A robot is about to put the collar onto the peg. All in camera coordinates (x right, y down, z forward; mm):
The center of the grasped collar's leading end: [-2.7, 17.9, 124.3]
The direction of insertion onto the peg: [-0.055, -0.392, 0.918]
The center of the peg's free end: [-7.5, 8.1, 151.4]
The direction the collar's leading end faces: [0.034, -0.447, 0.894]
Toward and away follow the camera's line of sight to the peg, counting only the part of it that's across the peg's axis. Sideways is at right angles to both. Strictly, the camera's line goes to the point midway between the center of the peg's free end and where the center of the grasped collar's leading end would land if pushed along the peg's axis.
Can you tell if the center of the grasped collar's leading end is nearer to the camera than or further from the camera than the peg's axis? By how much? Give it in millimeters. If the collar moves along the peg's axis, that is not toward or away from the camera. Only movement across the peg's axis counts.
1.5 mm nearer
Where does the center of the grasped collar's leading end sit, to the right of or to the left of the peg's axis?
Right
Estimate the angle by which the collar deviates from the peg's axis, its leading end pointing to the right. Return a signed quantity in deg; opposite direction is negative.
5
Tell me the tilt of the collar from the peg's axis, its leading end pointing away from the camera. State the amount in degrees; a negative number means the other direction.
-3
